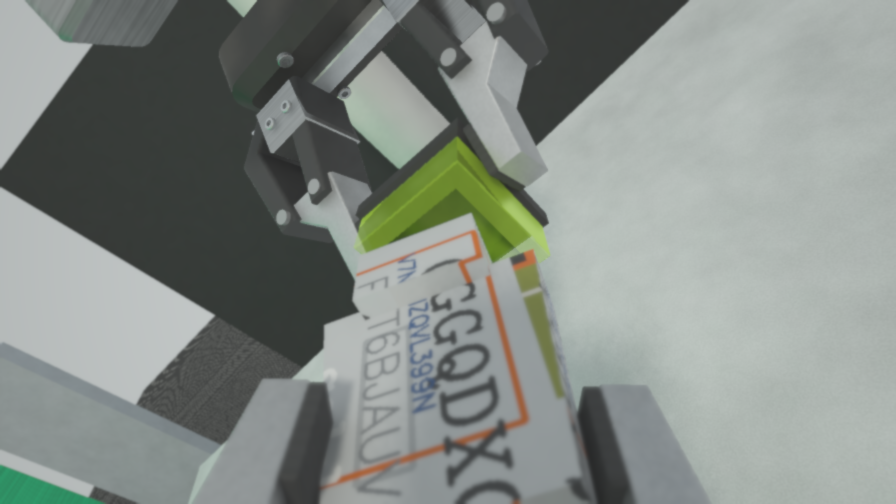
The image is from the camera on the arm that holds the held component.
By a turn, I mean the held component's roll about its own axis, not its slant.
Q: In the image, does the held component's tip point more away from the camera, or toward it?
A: Away
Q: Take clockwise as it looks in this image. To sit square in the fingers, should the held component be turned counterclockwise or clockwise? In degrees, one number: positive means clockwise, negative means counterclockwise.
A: 22
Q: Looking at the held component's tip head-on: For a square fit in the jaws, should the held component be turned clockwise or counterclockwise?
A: Counterclockwise
